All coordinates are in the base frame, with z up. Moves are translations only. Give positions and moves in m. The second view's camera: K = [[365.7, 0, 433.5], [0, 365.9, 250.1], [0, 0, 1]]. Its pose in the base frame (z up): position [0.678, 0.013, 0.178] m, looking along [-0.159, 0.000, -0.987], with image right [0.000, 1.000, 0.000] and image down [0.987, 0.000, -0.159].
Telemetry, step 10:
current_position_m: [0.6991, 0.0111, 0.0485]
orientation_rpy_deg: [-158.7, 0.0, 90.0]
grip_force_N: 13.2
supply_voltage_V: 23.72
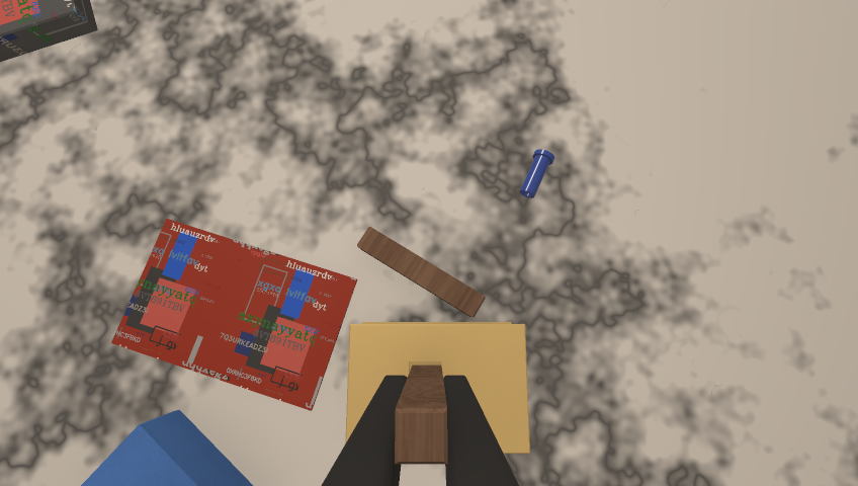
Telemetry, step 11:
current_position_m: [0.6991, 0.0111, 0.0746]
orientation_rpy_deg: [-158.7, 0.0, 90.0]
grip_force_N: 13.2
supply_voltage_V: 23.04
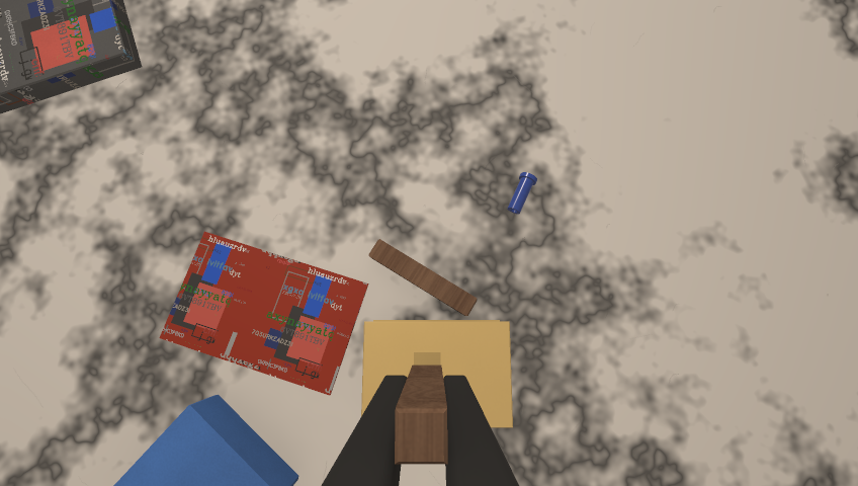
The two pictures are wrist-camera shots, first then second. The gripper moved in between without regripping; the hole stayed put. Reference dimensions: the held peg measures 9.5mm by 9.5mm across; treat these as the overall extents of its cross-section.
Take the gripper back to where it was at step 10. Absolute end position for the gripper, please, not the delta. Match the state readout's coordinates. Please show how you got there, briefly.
Now at [0.6991, 0.0111, 0.0746]
Move by [0.0000, 0.0000, -0.0261]
x: 0.6991 + 0.0000 = 0.6991
y: 0.0111 + 0.0000 = 0.0111
z: 0.0746 - 0.0261 = 0.0485
Answer: [0.6991, 0.0111, 0.0485]

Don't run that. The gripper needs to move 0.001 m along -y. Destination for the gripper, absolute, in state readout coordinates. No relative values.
[0.6991, 0.0101, 0.0746]
